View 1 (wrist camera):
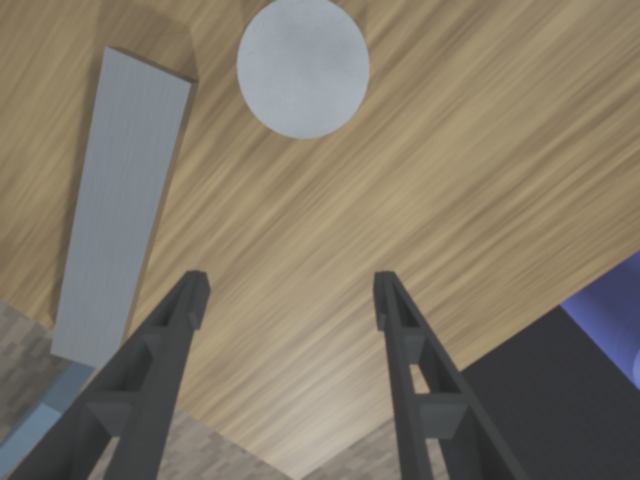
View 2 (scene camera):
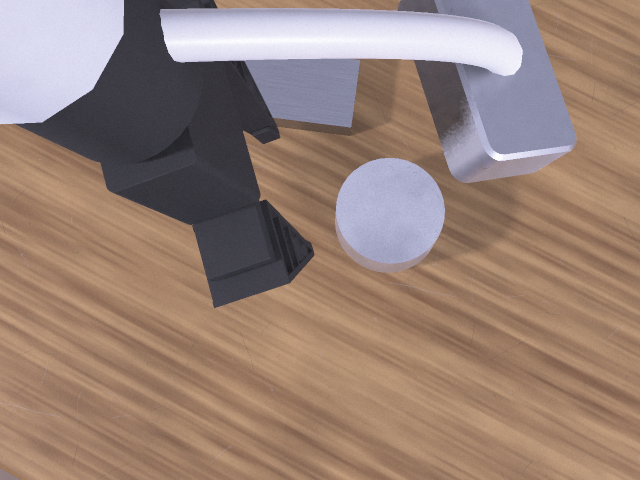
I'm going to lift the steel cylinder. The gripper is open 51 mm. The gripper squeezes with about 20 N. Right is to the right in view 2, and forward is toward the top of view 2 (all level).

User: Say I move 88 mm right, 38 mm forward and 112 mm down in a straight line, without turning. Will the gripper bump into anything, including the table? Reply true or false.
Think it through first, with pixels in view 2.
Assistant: Path of the gripper's tip: (286, 192) to (445, 179)
Height above the table: 115 mm to 4 mm
After 115 mm, a finger hits the steel cylinder at (426, 236).
Answer: true
